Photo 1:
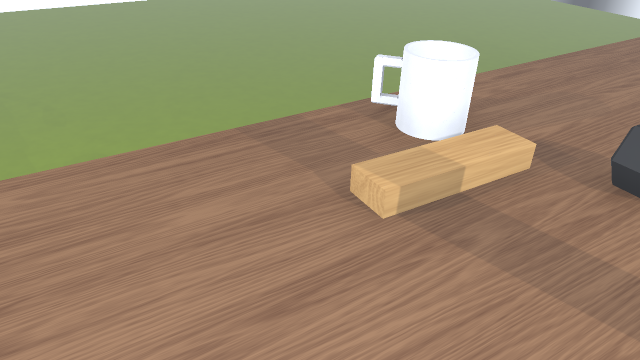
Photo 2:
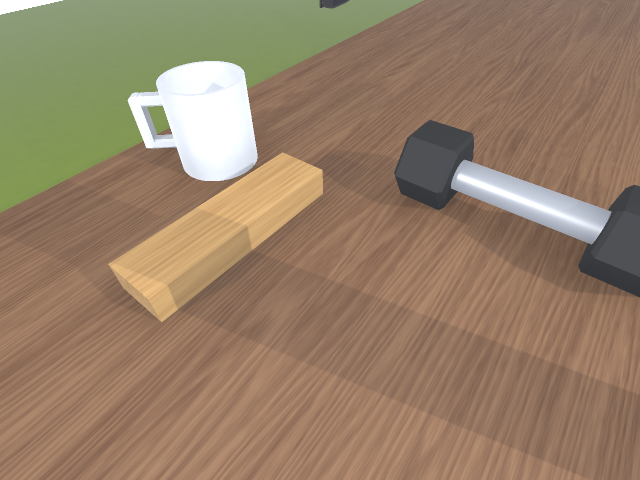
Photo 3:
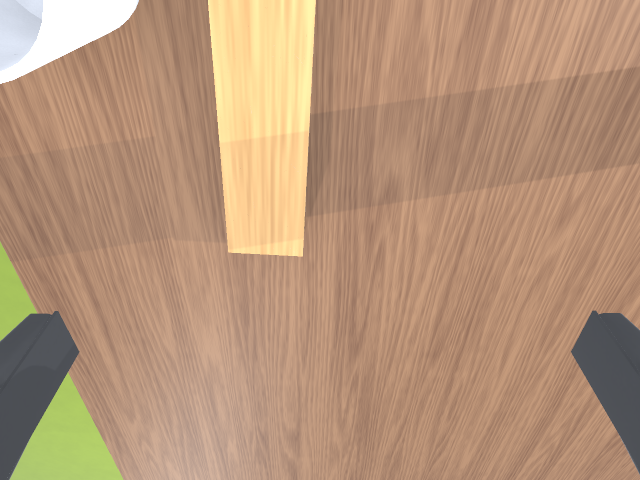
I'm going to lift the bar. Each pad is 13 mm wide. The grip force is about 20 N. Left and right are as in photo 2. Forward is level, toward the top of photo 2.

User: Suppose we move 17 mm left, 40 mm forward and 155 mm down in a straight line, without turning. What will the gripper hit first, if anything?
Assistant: The mug
